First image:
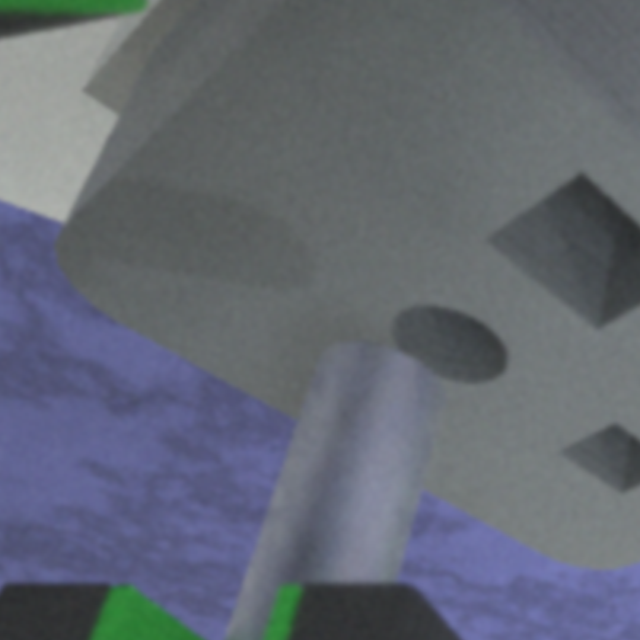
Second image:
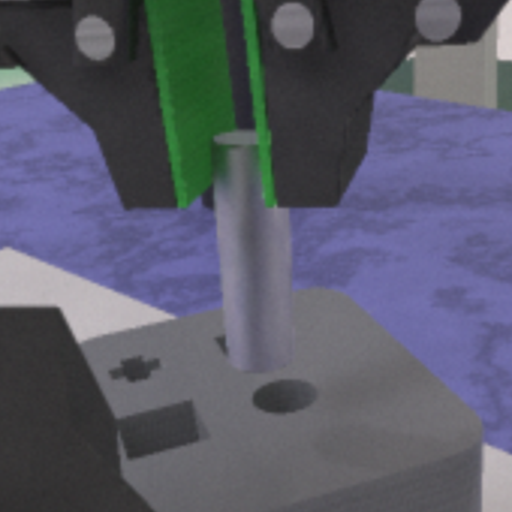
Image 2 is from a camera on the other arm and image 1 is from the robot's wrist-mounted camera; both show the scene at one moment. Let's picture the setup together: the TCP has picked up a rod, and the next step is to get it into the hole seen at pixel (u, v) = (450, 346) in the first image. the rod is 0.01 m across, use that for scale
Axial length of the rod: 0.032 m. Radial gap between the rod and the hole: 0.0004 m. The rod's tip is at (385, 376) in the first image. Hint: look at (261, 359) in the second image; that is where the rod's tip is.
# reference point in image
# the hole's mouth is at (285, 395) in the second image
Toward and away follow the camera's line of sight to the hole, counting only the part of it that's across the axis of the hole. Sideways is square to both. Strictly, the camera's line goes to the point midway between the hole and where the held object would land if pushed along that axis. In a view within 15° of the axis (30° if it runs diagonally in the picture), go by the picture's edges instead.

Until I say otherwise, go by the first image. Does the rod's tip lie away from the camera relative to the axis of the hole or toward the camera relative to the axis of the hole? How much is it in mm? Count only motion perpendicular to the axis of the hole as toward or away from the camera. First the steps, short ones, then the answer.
The first image: tip at (385, 376), hole at (450, 346)
The second image: tip at (261, 359), hole at (285, 395)
Let g be the gap along the axis, d the offset away from the first image's camera, and s the offset to the right in the first image
s ≈ -4.4 mm
In the first image it looks 4.2 mm out along the axis: 0.78 g + 0.62 d + 0.02 s = 4.2
In the second image it looks -2.8 mm across the axis (right is positive): 0.76 d - 0.65 s = -2.8
Solving: g = 11.4 mm, d = -7.4 mm
Answer: toward, 7.4 mm
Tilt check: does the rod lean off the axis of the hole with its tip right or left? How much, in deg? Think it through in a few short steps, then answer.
Tip at (385, 376)
10 mm back along its center line: (355, 474)
If it were straight, that would be at (357, 470)
The difference has a component of 1.0 px left
At about 13.98 px/mm, that's 1.0 / 13.98 = 0.1 mm
Its tail end leans asin(0.1 / 10) = 1° that way, so its tip points right
Answer: right, 1°
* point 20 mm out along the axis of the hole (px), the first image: (405, 515)
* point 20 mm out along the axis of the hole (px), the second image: (271, 282)
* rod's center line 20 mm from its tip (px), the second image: (253, 227)
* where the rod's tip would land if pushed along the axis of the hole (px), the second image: (270, 424)
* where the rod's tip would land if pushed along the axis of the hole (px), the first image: (414, 278)
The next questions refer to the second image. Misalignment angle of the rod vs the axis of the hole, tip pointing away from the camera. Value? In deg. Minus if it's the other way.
-2
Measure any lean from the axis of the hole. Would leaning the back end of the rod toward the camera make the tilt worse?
No
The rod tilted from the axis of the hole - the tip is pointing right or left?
left
